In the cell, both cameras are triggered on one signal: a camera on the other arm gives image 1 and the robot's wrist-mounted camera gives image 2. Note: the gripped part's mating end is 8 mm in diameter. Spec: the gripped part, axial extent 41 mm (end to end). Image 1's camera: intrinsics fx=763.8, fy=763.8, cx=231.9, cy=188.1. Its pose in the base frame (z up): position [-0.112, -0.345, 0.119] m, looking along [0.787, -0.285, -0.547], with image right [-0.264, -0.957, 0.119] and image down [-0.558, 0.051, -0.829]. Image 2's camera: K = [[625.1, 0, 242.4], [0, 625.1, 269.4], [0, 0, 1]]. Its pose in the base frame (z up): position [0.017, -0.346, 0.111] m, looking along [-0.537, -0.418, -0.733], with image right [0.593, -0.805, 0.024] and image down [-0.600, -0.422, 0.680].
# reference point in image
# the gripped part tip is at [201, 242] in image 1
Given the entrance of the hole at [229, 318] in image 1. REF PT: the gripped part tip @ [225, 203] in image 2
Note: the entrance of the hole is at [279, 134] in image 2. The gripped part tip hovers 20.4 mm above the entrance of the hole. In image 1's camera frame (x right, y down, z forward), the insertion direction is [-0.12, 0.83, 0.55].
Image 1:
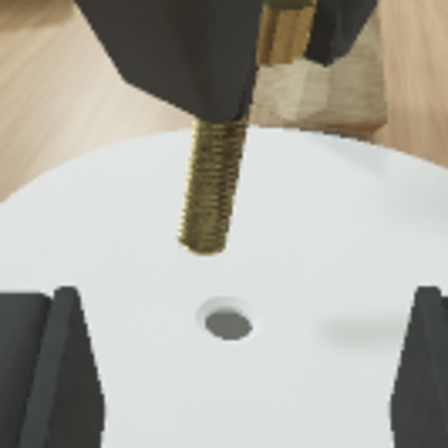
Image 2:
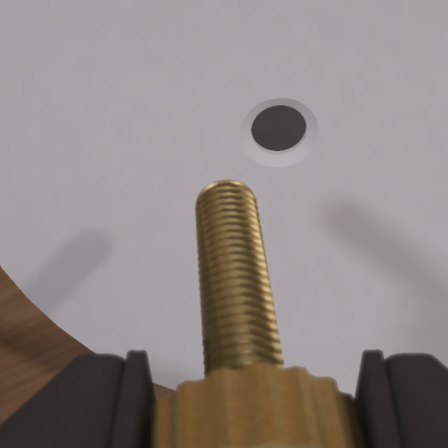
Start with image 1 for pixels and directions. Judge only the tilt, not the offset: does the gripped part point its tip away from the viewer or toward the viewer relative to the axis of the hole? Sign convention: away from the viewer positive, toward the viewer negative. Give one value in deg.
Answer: -3.0
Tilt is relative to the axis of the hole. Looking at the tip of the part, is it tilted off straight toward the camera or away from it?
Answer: Toward
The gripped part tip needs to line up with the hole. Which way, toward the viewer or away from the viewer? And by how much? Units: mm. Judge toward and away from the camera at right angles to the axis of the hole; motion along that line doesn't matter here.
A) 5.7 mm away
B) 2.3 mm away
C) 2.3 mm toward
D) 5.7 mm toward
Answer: A
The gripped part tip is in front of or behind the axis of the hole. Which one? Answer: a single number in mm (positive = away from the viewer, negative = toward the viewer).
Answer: -5.7
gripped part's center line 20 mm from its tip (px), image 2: [238, 318]
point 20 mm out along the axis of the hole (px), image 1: [243, 228]
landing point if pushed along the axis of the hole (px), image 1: [189, 336]
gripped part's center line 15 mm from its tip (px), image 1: [215, 158]
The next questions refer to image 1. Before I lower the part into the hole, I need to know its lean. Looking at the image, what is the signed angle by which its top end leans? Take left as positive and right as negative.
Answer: -2.0°
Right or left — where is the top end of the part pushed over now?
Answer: It is pushed over to the right.
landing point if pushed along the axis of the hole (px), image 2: [225, 122]
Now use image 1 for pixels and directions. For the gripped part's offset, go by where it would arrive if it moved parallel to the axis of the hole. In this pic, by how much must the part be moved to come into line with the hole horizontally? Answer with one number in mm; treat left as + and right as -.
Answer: -6.4 mm
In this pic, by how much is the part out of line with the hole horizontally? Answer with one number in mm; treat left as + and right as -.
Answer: +6.4 mm
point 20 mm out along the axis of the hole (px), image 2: [289, 213]
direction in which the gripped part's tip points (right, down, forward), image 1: [-0.16, 0.85, 0.50]
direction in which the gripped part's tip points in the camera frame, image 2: [-0.09, -0.68, 0.73]
